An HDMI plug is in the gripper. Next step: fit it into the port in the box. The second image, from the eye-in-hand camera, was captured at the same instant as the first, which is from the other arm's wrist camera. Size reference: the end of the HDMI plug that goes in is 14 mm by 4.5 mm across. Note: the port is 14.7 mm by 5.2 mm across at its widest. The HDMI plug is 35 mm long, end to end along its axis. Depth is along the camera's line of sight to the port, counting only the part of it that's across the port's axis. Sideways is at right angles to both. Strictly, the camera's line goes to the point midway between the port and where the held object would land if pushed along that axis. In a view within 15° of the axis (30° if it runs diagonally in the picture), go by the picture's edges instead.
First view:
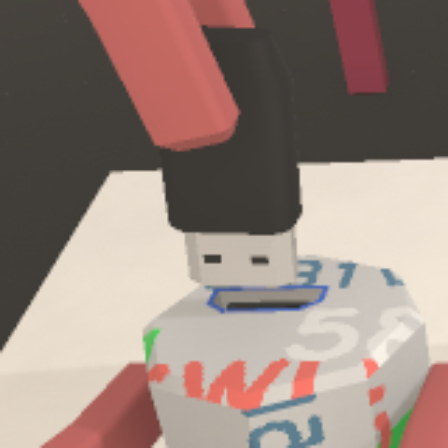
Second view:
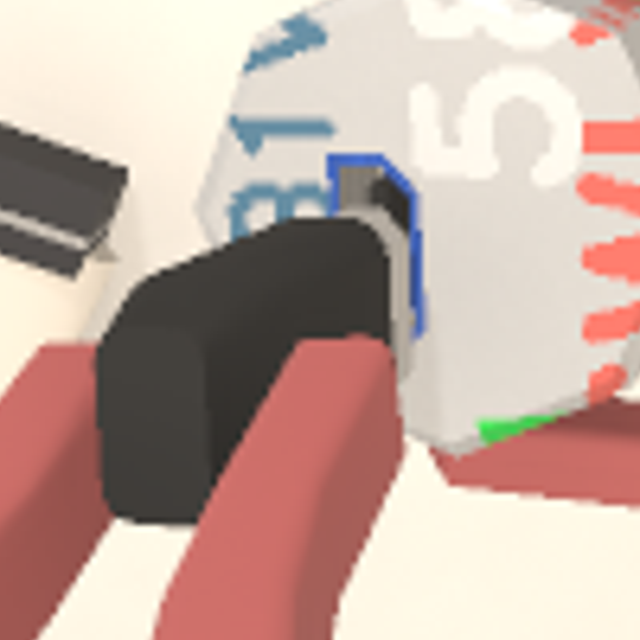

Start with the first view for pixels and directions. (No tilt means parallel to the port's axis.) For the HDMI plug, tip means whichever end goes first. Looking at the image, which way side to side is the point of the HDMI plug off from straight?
Left
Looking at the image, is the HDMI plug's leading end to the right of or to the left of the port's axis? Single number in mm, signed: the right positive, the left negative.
-2.5
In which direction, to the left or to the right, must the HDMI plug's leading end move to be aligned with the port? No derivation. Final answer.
Right
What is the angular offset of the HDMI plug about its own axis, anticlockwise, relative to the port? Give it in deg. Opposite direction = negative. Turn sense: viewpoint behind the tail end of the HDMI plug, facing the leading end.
1.1
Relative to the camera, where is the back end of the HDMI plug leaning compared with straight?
Away from the camera
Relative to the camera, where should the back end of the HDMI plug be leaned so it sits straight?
Toward the camera
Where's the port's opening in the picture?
(266, 299)
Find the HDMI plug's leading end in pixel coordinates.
(243, 280)
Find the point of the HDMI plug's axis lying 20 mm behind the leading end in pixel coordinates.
(229, 143)
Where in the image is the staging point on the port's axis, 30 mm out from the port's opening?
(225, 100)
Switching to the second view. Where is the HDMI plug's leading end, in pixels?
(382, 302)
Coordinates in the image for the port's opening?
(377, 260)
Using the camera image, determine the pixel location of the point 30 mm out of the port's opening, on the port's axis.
(225, 387)
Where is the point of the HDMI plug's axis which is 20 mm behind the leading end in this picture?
(261, 368)
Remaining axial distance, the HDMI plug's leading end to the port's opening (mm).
4.1 mm
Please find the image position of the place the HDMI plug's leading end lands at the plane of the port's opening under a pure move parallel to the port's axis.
(400, 287)
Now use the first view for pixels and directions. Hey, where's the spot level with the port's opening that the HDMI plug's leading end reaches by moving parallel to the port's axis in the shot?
(249, 305)
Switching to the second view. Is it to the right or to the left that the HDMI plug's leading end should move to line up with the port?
Left
